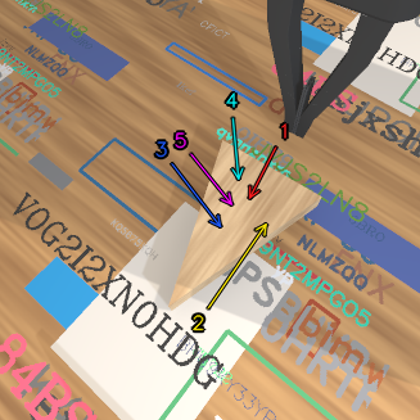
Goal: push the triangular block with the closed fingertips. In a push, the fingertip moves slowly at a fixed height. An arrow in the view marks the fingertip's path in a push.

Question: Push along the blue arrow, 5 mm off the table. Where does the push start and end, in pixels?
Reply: From [171, 163] to [220, 226]

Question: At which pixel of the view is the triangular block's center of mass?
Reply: [239, 213]

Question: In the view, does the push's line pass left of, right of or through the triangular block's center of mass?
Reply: Left of it

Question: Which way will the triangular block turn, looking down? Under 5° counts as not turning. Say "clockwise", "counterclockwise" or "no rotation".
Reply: counterclockwise
